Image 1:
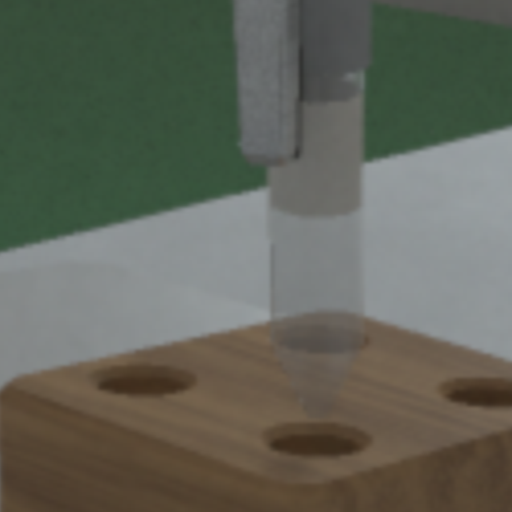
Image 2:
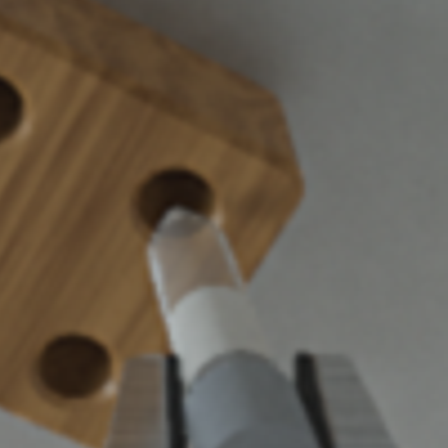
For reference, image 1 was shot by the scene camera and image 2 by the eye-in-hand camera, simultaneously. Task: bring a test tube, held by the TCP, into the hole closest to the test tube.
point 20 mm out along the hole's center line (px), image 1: (319, 300)
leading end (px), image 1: (317, 414)
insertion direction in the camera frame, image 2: [-0.01, -0.30, 0.95]
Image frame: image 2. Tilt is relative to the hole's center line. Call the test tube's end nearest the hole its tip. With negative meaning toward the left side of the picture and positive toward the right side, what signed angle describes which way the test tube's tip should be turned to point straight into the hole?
+7°
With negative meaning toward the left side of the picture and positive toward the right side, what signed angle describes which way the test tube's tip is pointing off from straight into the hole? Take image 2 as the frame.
-7°
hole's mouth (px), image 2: (177, 207)
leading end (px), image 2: (176, 217)
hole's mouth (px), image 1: (316, 439)
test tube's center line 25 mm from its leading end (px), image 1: (316, 245)
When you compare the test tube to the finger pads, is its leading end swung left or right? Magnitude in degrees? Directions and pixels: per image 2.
7 degrees left
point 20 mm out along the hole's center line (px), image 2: (182, 271)
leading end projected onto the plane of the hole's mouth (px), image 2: (175, 207)
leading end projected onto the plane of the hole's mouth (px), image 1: (317, 438)
